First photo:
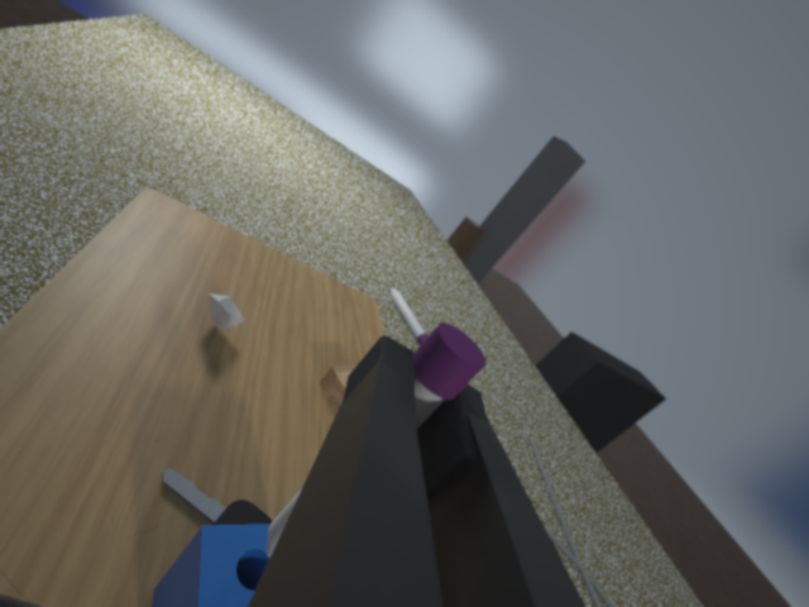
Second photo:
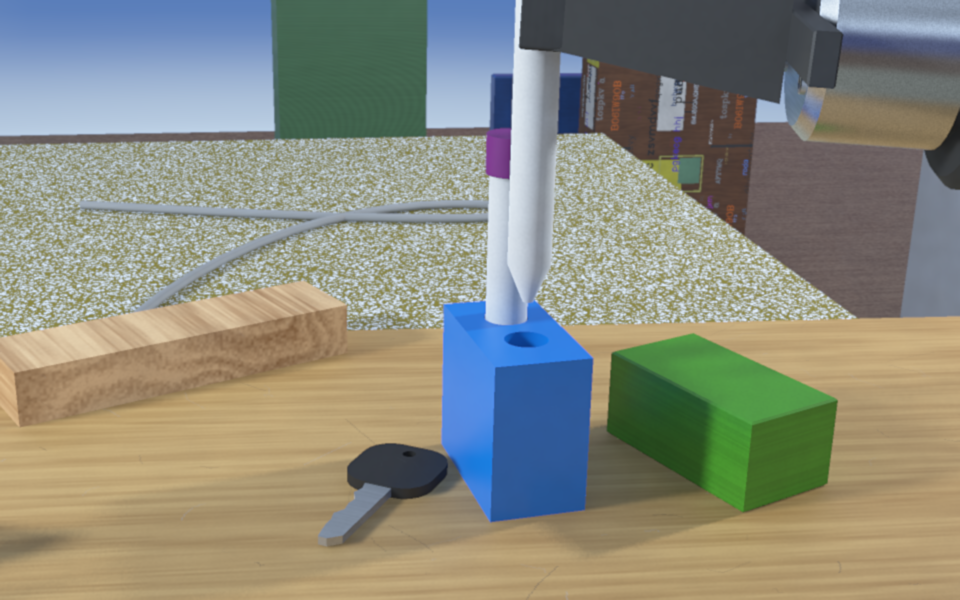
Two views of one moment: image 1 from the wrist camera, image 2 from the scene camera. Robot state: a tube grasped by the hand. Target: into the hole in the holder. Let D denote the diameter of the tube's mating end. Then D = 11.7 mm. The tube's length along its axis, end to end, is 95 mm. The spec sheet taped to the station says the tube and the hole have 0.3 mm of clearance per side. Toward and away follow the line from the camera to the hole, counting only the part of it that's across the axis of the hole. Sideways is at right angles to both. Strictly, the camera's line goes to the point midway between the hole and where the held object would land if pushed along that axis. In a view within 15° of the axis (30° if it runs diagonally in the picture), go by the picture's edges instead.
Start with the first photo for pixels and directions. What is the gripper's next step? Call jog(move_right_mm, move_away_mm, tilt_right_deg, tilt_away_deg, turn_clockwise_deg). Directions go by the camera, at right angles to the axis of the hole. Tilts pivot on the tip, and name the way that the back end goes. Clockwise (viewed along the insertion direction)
jog(0.0, 0.0, 0, 0, 0)

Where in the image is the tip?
(270, 552)

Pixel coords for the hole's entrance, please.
(255, 568)

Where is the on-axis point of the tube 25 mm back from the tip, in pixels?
(309, 509)

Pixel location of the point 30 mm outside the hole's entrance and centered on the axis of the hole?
(300, 520)

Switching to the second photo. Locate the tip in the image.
(527, 301)

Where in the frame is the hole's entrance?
(526, 339)

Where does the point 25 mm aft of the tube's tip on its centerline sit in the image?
(531, 211)

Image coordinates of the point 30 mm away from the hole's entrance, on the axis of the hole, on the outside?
(530, 233)

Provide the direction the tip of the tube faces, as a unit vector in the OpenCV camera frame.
[-0.02, 0.94, 0.33]

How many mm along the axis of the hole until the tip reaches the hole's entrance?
11.0 mm

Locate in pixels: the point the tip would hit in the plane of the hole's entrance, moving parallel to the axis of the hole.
(526, 339)

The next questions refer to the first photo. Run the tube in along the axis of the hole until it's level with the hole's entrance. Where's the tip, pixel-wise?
(254, 569)
